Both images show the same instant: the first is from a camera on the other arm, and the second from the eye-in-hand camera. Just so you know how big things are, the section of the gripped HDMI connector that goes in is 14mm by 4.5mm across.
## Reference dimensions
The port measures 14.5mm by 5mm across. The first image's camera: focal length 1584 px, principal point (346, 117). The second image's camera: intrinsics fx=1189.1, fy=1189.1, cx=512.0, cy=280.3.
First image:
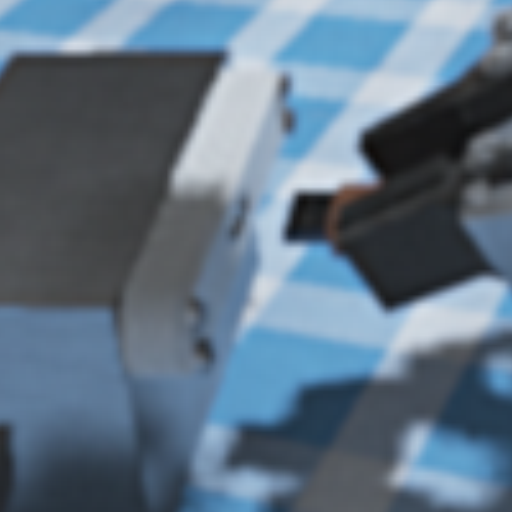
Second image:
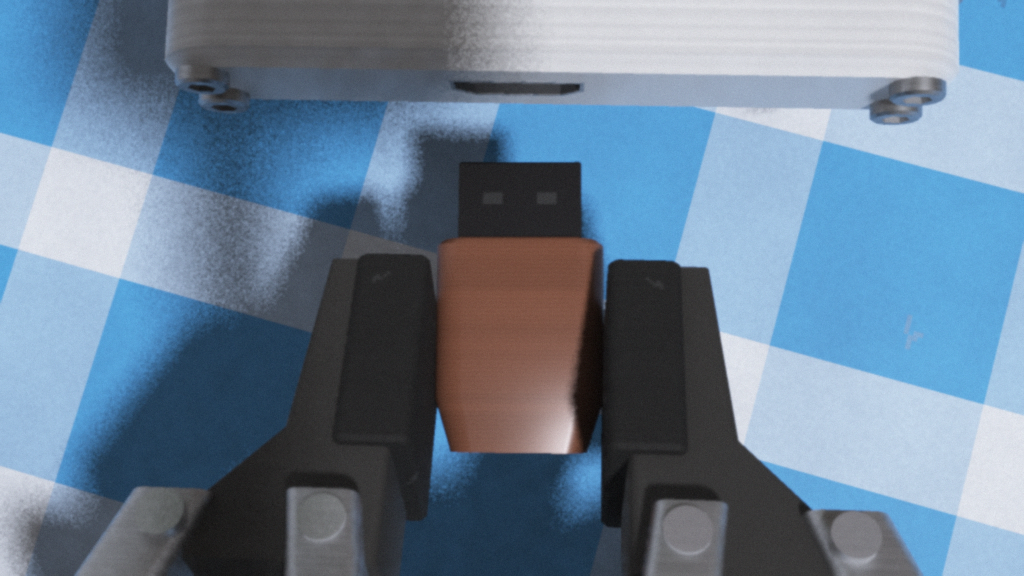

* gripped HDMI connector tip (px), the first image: (288, 220)
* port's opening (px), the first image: (239, 218)
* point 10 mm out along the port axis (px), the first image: (292, 219)
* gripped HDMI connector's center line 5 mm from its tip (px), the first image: (314, 220)
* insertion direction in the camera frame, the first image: [-0.99, 0.01, 0.17]
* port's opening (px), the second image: (517, 88)
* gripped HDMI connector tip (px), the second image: (520, 165)
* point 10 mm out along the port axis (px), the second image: (514, 172)
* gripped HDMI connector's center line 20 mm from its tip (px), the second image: (519, 337)
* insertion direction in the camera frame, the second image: [0.03, -0.99, 0.11]
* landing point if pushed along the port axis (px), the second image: (523, 90)
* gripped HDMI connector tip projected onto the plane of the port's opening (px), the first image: (241, 220)

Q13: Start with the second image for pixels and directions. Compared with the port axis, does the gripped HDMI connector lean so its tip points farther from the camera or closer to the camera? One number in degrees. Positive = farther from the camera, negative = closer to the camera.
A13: 0

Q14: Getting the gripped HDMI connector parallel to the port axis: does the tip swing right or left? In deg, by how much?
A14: 1° right
